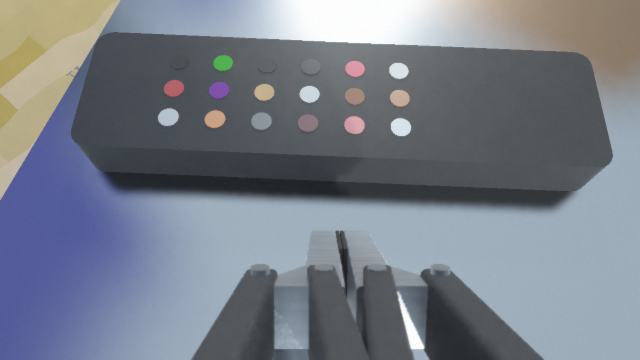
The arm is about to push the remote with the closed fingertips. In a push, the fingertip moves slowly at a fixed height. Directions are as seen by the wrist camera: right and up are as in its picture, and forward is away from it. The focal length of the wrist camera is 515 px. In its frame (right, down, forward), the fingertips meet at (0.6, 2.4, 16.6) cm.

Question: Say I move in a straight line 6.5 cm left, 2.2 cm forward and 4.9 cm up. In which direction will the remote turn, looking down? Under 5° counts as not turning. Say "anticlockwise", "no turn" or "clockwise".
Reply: clockwise

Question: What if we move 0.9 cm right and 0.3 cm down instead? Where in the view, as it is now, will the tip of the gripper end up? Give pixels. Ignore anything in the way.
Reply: (367, 262)

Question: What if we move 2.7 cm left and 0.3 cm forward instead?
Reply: (255, 252)

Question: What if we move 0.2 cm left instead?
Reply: (332, 253)

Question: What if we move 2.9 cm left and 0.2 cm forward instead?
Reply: (248, 251)
